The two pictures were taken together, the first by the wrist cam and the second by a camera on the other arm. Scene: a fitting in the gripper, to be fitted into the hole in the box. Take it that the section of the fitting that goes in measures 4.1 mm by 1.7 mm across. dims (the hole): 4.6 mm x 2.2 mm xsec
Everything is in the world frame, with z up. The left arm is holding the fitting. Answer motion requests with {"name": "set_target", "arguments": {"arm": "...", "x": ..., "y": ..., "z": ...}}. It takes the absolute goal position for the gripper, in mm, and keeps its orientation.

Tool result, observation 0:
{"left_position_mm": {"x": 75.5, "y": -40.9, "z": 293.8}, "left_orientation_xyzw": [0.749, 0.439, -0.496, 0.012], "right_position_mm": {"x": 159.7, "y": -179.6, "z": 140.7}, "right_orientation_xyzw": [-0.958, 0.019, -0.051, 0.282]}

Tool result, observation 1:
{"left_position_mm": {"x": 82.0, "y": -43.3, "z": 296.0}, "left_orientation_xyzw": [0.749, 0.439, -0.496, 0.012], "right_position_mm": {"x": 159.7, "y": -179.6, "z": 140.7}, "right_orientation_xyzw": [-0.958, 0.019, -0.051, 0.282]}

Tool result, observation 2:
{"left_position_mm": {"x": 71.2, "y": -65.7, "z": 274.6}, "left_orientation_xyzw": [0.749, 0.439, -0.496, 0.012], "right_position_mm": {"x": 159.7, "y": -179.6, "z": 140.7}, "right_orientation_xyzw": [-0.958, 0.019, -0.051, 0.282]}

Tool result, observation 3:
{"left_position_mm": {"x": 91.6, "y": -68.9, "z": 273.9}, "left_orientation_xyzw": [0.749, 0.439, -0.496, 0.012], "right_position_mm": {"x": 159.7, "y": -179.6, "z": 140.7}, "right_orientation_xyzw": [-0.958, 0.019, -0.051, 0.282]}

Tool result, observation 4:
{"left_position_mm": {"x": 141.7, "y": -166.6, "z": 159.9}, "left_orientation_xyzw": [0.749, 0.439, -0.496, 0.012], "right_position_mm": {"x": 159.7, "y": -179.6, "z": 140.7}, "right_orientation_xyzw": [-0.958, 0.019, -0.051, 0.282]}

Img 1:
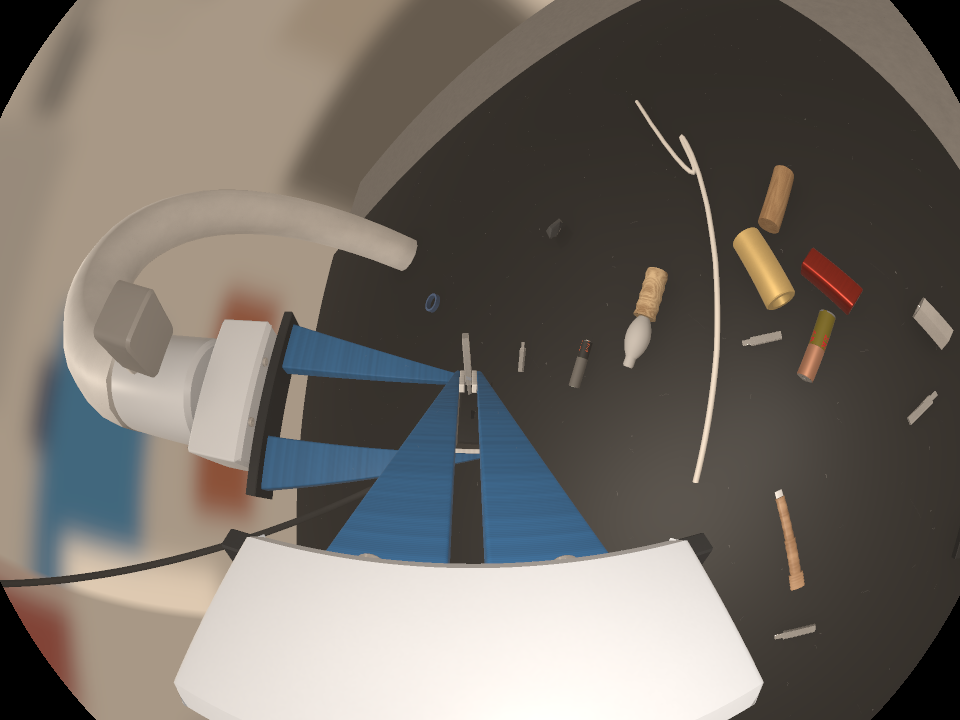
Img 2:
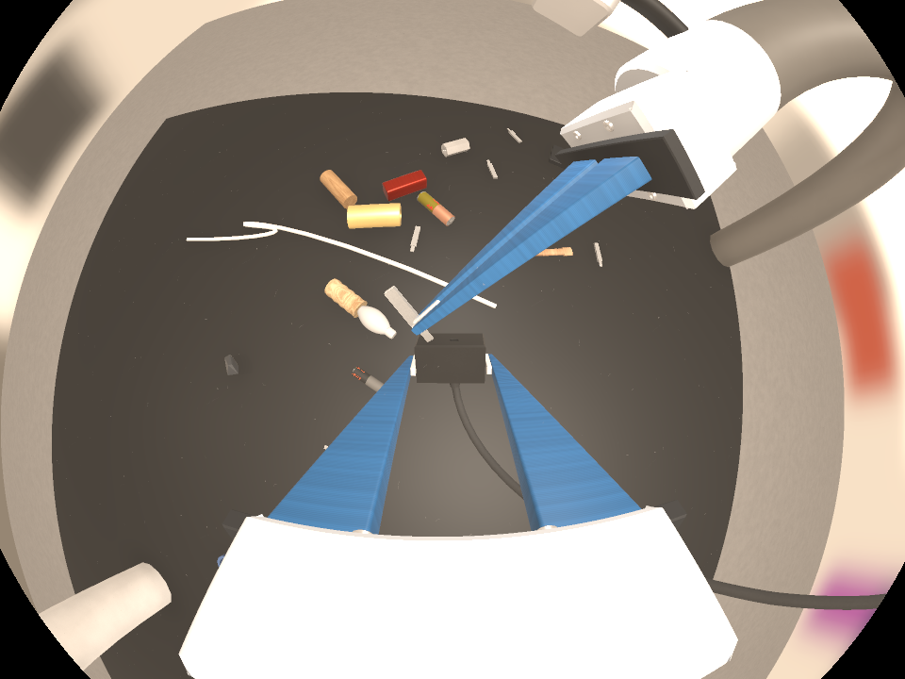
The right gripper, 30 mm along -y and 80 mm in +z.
{"name": "set_target", "arguments": {"arm": "right", "x": 159.7, "y": -209.6, "z": 220.7}}
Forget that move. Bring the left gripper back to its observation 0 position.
{"name": "set_target", "arguments": {"arm": "left", "x": 75.5, "y": -40.9, "z": 293.8}}
